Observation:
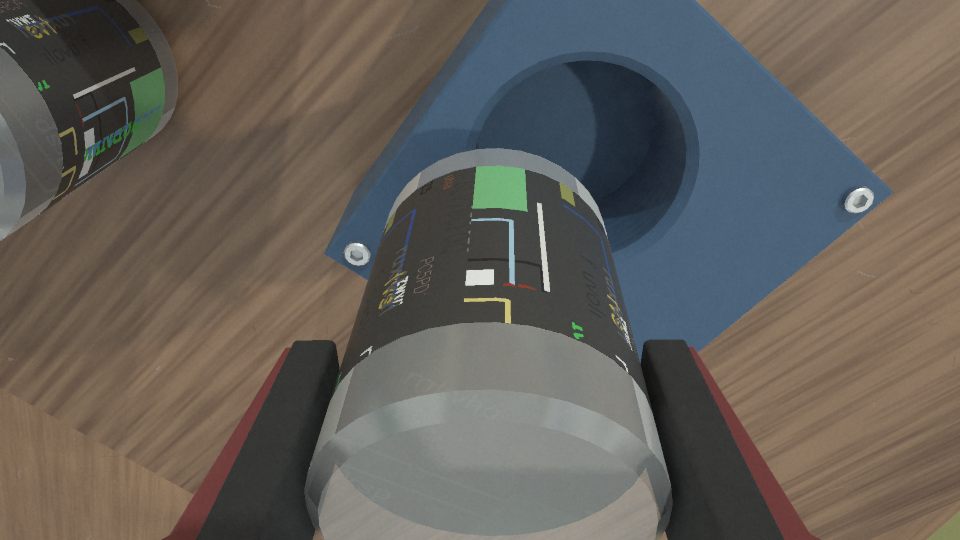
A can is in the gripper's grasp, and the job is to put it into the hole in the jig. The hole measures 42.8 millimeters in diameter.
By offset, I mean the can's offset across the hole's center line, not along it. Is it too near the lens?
No
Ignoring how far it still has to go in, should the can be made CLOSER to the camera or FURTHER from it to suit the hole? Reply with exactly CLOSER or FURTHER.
CLOSER
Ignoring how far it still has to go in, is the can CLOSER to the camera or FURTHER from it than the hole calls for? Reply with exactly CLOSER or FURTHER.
FURTHER
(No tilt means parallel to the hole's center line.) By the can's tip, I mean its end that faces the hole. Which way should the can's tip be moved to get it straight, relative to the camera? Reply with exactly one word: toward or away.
away
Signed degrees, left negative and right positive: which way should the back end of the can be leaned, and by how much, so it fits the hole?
+2°
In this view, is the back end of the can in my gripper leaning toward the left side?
Yes
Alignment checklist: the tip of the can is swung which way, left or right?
right
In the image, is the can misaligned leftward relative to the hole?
Yes
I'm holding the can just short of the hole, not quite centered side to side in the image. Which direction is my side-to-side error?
Leftward.
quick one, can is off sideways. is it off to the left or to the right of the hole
to the left
